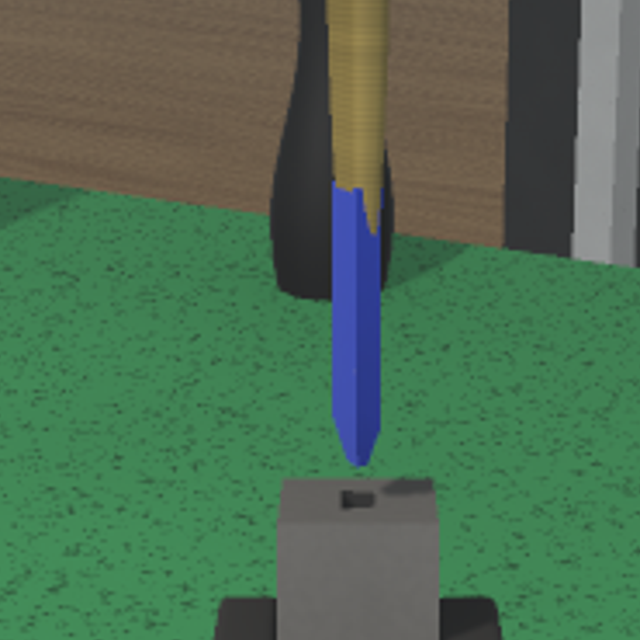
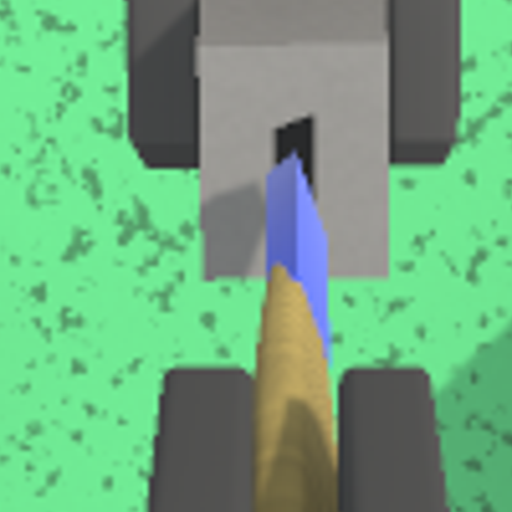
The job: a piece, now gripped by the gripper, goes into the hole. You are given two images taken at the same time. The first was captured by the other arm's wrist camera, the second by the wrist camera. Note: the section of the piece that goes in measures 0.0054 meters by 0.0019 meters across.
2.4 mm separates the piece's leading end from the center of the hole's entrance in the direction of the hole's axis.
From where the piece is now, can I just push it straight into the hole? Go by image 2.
Not yet. Turn the piece 18° clockwise, as seen from its rear end. Then push it straight in.
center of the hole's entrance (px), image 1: [358, 499]
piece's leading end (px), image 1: [358, 463]
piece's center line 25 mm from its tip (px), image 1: [358, 80]
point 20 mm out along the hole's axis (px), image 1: [358, 195]
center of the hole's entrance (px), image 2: [294, 163]
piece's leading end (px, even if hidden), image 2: [294, 180]
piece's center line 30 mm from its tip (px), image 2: [296, 430]
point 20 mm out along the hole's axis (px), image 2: [295, 319]
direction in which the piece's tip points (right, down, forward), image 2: [0.03, -0.34, 0.94]
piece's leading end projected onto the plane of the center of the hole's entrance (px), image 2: [294, 163]
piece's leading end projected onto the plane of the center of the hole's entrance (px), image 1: [358, 499]
